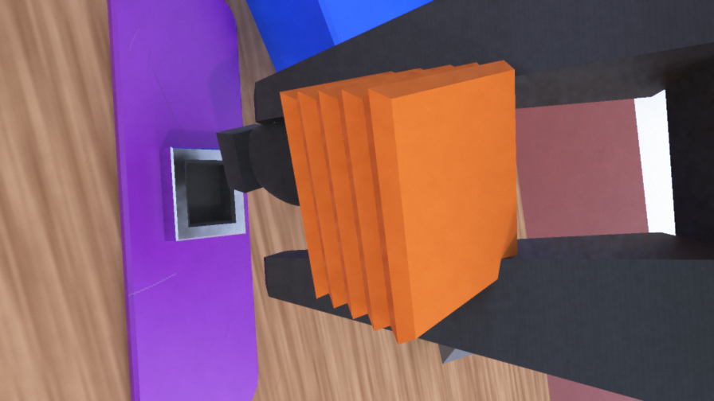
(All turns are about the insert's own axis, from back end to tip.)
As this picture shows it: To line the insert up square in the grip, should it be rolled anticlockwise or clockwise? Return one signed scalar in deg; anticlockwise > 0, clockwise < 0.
-15

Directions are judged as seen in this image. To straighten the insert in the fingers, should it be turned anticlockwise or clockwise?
clockwise

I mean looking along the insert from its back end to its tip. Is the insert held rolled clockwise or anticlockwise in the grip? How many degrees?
anticlockwise, 15 deg

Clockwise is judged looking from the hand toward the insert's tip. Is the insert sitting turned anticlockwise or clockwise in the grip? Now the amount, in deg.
anticlockwise, 15 deg
